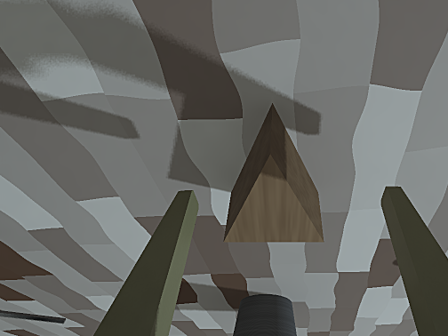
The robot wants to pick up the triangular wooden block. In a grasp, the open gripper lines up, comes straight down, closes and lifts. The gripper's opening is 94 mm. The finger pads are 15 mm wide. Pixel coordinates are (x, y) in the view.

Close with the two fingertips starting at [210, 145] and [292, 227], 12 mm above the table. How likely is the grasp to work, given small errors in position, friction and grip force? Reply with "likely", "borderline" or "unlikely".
borderline
